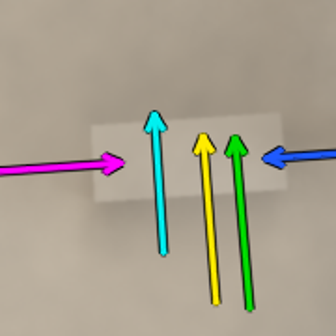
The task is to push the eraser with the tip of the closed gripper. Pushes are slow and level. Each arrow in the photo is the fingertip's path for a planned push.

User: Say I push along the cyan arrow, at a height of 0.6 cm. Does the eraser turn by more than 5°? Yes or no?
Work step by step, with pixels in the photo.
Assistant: The push goes from [163, 252] to [154, 114].
In the photo, it goes mostly up.
The center of mass is at [187, 158].
The push's line passes left of the center of mass.
Pushing up, left of the center of mass, turns it clockwise.
Answer: Yes
